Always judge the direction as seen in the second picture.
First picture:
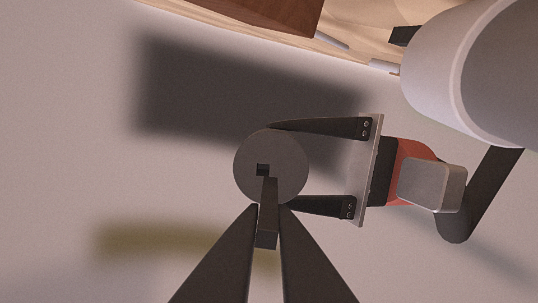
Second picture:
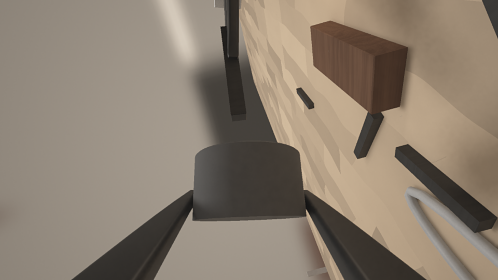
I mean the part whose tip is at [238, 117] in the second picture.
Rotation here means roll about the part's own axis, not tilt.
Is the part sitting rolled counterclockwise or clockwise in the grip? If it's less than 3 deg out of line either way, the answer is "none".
Counterclockwise
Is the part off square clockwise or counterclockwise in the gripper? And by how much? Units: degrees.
Counterclockwise, 6.7 deg
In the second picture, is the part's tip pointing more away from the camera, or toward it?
Toward
